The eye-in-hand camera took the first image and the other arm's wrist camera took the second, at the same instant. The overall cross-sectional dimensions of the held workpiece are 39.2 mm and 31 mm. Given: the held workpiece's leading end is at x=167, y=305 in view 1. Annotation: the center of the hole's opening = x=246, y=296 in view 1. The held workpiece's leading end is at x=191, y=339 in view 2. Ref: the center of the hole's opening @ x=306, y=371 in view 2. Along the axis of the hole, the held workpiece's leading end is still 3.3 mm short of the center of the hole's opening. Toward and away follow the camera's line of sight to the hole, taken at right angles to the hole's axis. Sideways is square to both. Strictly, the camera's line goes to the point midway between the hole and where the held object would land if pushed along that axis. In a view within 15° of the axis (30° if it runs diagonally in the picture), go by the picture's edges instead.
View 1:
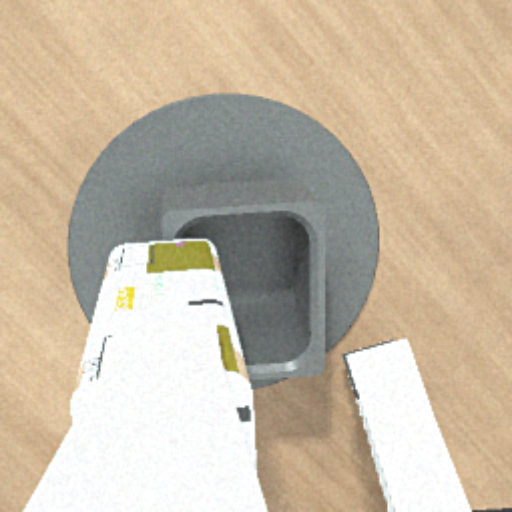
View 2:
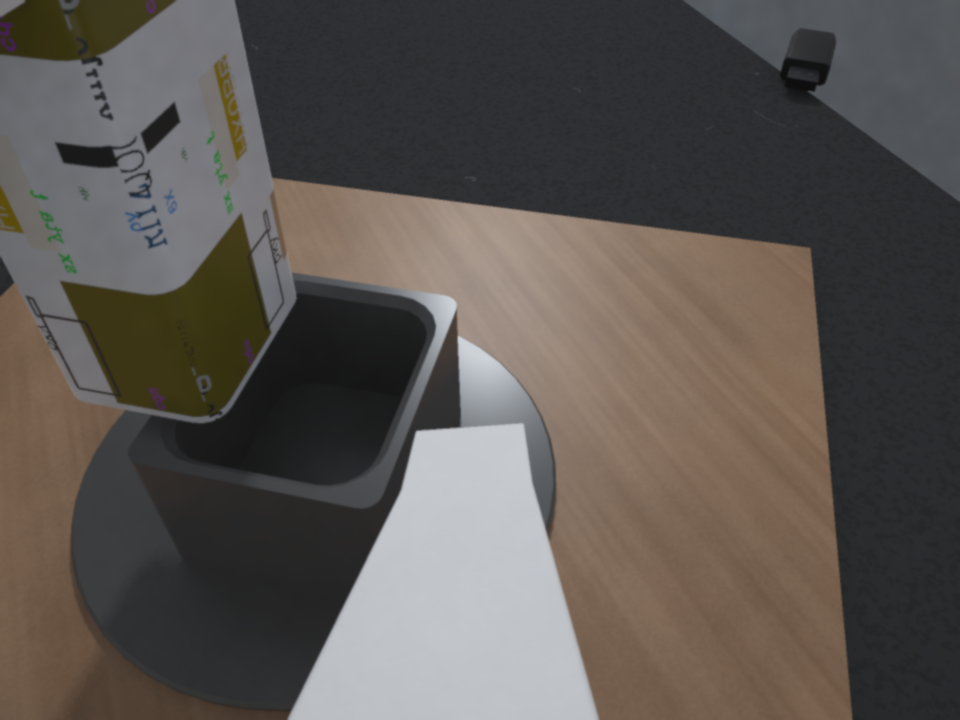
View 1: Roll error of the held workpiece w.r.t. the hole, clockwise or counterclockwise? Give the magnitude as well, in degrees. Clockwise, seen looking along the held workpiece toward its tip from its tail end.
Counterclockwise, 1°

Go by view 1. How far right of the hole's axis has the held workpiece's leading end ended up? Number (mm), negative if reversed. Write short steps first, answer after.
Tip at x=167, y=305, hole at x=246, y=296
Gap along the axis ≈ 3.3 mm
Pushed straight in, it lands at x=167, y=301
Its miss has a component of 78.9 px left
Scale that way ≈ 3.35 px/mm
Offset = 78.9 / 3.35 = 23.6 mm
Answer: -23.6
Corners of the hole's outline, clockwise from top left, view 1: x=175, y=224, x=310, y=215, x=312, y=364, x=186, y=372
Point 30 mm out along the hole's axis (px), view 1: x=258, y=336
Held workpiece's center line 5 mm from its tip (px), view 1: x=167, y=311
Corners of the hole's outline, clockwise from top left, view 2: x=264, y=281, x=436, y=307, x=360, y=487, x=153, y=446
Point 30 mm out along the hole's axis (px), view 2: x=277, y=245
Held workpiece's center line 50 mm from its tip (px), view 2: x=107, y=98
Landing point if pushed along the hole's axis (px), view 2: x=195, y=351
